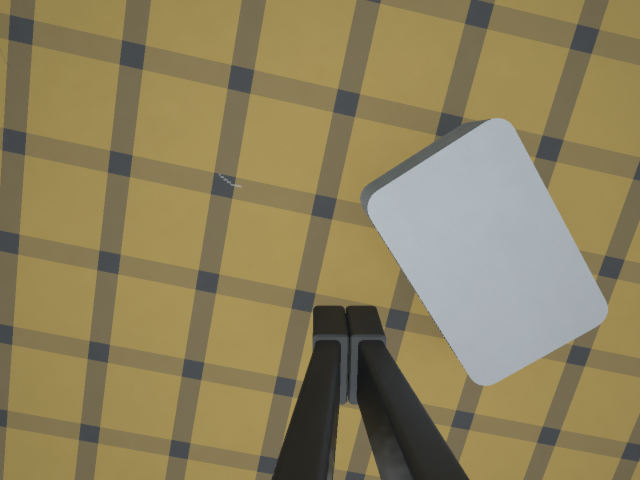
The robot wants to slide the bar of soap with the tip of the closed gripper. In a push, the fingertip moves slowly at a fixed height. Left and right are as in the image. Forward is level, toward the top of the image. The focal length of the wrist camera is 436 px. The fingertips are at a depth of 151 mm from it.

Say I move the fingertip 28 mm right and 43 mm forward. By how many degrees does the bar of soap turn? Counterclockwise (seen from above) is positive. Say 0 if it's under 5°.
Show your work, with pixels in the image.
The push goes from (344, 336) to (430, 213).
In the image, it goes mostly up.
The center of mass is at (478, 252).
The push's line passes left of the center of mass.
Pushing up, left of the center of mass, turns it clockwise.
Answer: -35

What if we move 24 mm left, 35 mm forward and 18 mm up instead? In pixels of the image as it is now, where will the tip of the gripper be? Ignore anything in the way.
(265, 251)
